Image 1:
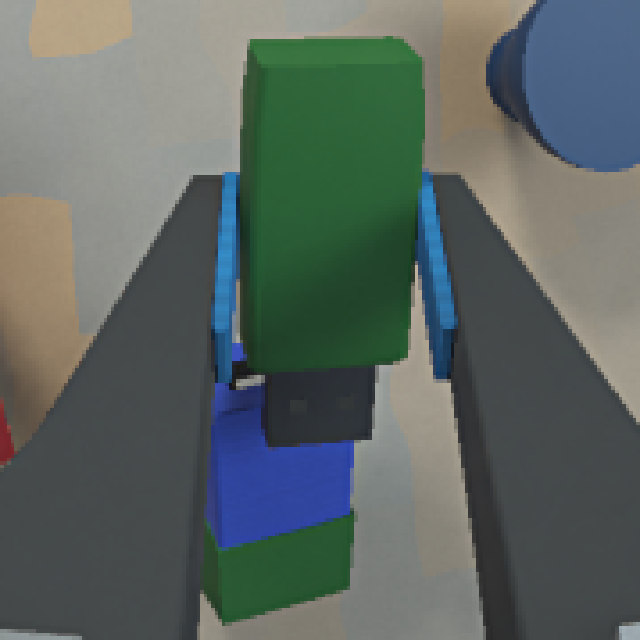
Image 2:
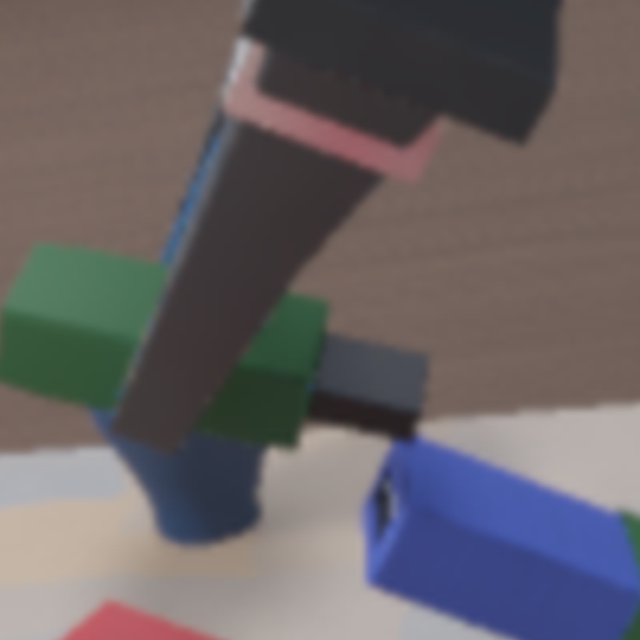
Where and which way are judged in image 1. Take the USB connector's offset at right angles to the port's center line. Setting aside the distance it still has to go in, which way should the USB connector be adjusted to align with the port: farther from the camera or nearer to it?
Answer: Farther
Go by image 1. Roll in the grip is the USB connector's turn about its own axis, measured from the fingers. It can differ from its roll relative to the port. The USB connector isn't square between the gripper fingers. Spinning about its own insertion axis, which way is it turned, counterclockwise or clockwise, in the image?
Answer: counterclockwise
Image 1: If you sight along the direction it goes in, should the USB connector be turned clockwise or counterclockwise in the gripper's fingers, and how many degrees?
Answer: Clockwise, 10 degrees
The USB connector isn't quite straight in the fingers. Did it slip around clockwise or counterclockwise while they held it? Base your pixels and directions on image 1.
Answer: It slipped around counterclockwise, 10 degrees.
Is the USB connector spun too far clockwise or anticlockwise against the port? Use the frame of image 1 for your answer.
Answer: clockwise
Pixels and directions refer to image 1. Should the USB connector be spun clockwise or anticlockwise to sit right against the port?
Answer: anticlockwise
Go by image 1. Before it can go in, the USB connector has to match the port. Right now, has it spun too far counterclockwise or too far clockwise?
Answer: clockwise
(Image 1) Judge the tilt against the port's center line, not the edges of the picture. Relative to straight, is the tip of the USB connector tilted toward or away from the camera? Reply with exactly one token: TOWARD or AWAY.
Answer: TOWARD
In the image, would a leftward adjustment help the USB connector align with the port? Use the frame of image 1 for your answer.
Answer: Yes
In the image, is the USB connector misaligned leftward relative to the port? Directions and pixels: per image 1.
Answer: No
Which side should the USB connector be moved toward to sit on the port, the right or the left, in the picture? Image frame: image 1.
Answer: left
